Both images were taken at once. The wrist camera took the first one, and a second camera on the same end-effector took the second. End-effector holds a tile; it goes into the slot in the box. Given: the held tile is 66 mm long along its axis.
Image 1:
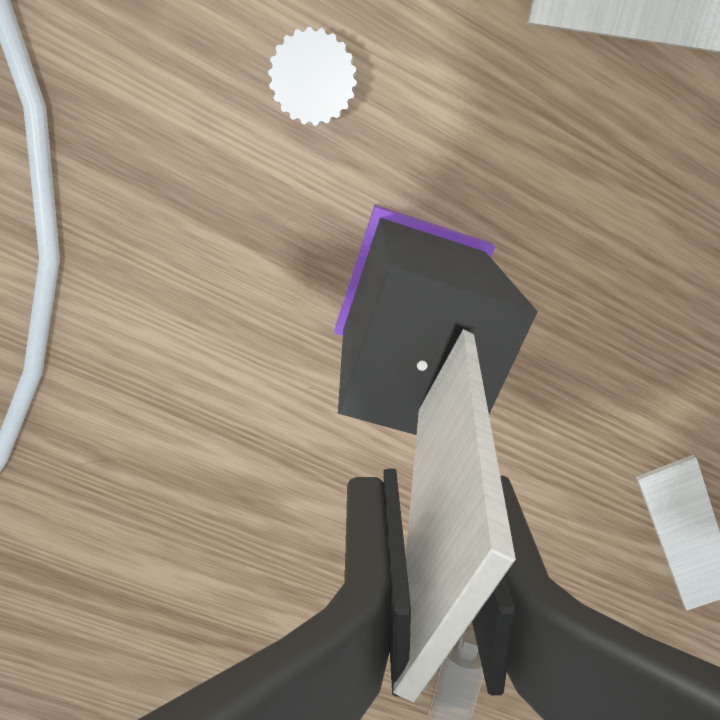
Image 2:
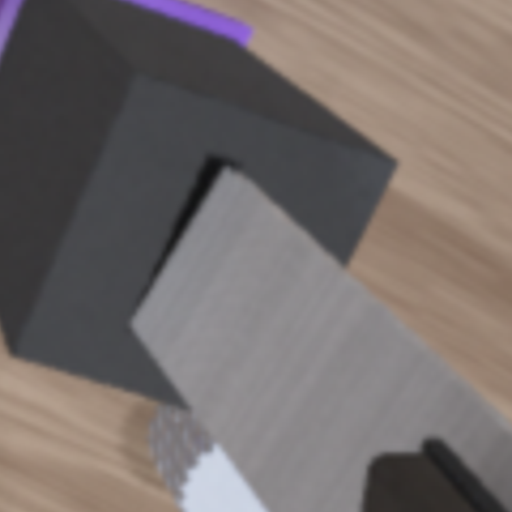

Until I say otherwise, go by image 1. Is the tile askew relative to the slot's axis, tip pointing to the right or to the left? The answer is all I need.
Right
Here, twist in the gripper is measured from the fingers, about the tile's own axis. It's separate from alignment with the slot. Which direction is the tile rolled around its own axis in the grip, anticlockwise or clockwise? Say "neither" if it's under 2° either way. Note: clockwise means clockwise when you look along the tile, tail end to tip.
Clockwise
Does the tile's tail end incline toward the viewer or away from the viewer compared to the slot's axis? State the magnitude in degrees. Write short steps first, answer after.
If it were straight, the tile would be seen about 27° from end-on
It's seen about 21° from end-on
Its tail end leans 27 - 21 = 6° toward the viewer, so its tip points away from the viewer
So: 6° toward
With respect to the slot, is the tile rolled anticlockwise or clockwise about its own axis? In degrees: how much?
6° clockwise
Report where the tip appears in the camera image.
[445, 372]
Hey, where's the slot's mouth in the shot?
[445, 371]
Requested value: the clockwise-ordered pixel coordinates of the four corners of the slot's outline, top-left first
[456, 325], [471, 329], [434, 415], [420, 411]
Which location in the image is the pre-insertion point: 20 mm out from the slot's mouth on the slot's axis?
[461, 423]
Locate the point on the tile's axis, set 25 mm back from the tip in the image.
[446, 428]
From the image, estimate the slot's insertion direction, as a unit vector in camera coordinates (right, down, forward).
[0.00, -0.41, 0.91]
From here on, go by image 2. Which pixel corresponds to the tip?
[184, 249]
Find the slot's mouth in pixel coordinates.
[183, 247]
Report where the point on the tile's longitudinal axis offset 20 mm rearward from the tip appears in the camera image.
[283, 360]
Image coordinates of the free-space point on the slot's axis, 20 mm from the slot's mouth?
[254, 342]
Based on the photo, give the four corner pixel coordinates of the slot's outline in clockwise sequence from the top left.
[210, 156], [237, 165], [158, 335], [131, 327]
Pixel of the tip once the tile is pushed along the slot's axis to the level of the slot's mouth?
[183, 247]
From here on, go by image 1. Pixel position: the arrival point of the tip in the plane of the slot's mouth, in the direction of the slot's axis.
[445, 371]
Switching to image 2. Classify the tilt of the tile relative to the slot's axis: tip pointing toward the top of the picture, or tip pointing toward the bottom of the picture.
Up
